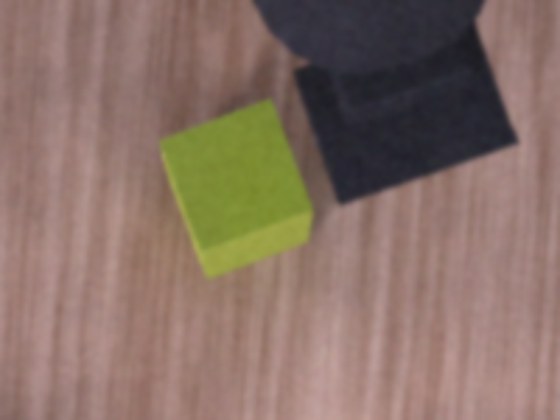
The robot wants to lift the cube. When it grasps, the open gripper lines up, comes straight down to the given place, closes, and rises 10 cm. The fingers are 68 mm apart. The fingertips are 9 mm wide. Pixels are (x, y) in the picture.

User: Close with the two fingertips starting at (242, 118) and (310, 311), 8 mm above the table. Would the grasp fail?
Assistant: No
